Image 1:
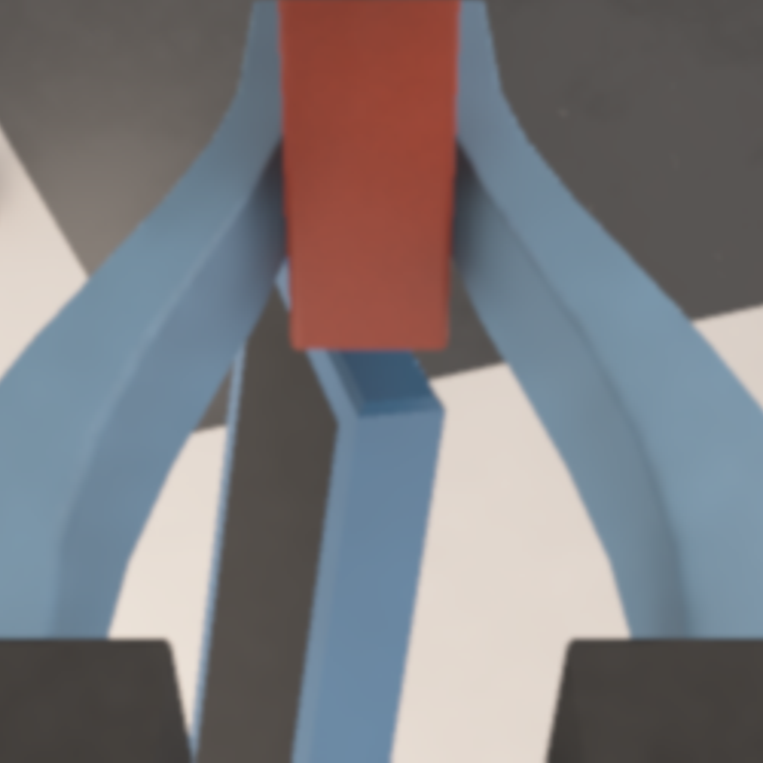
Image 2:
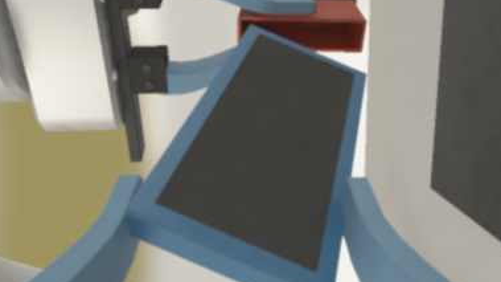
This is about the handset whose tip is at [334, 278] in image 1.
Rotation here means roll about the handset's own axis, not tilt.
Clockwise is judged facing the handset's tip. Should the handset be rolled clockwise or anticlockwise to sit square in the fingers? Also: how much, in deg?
clockwise, 16°

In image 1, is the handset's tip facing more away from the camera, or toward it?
toward
